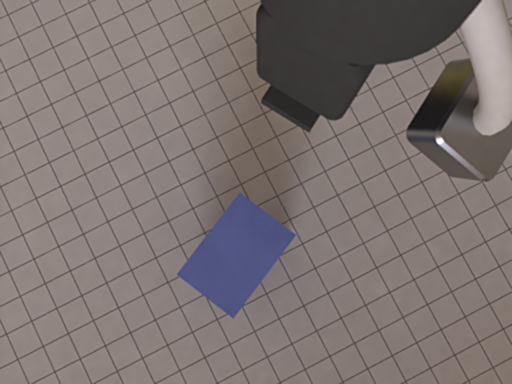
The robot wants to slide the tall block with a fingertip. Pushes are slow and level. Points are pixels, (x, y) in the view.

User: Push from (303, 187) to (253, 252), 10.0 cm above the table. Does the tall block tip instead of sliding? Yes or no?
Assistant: Yes
